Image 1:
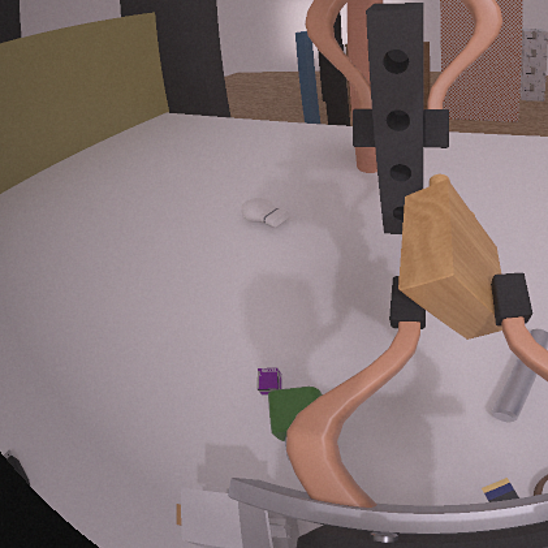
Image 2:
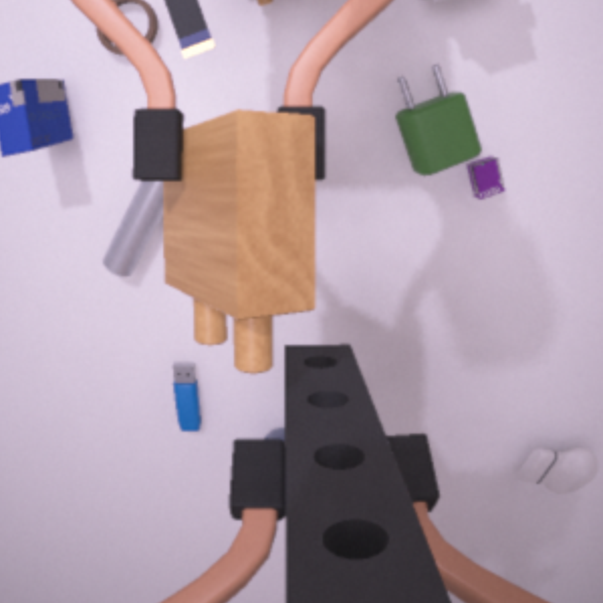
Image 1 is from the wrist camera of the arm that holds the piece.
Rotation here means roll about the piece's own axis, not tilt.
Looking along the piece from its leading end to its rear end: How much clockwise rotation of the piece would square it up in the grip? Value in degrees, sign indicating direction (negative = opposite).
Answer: -30

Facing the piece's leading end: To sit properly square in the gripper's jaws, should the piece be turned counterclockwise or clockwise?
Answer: Counterclockwise
